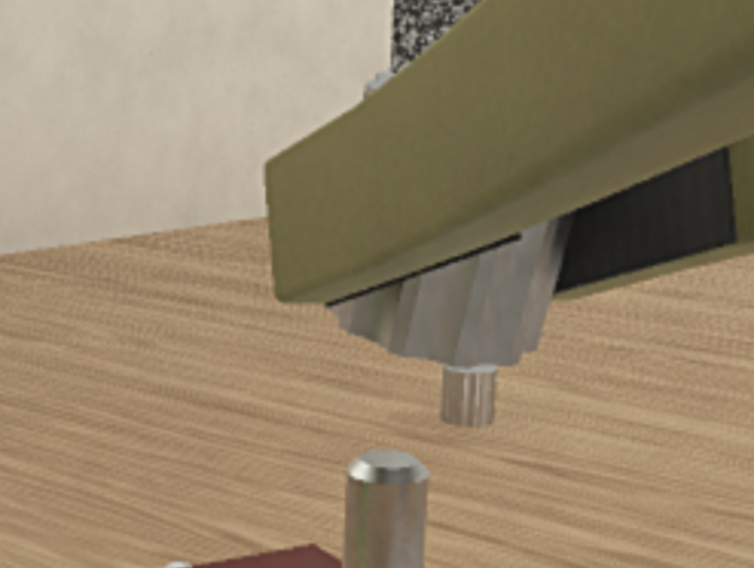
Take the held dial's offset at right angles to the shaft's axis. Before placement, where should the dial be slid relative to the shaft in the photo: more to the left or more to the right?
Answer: It should be slid more to the left.
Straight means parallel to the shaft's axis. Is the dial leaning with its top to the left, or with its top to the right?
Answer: Top to the right
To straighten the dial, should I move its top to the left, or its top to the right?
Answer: Top to the left
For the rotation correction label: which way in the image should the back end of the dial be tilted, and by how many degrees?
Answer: Left, 9°
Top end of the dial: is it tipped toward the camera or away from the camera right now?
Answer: toward
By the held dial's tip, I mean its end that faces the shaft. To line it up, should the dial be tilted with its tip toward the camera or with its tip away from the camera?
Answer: Tilt it 9° with its tip toward the camera.
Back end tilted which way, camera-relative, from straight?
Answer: Toward the camera.
